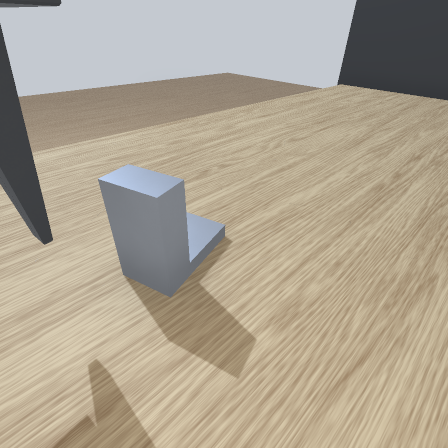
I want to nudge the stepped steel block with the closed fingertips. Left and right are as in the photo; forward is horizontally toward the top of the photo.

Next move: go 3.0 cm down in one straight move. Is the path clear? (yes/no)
yes
